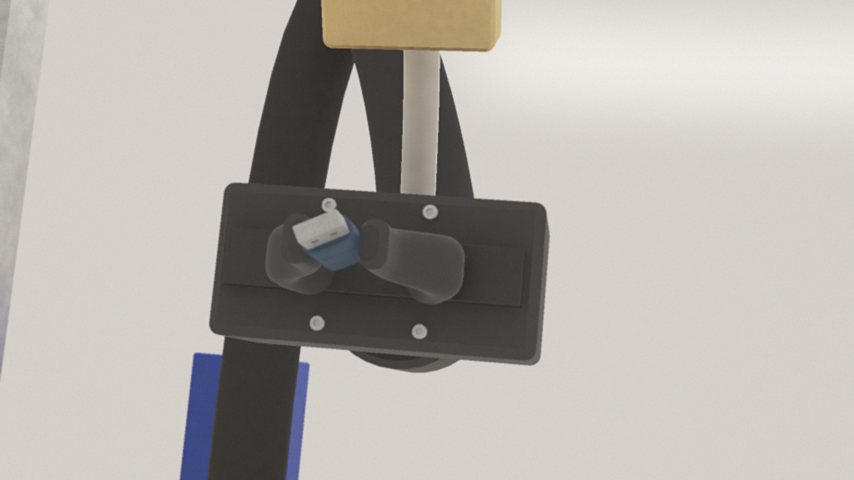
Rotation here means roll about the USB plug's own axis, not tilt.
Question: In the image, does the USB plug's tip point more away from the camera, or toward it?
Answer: toward
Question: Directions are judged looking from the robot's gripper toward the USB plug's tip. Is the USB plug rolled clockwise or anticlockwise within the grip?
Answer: clockwise
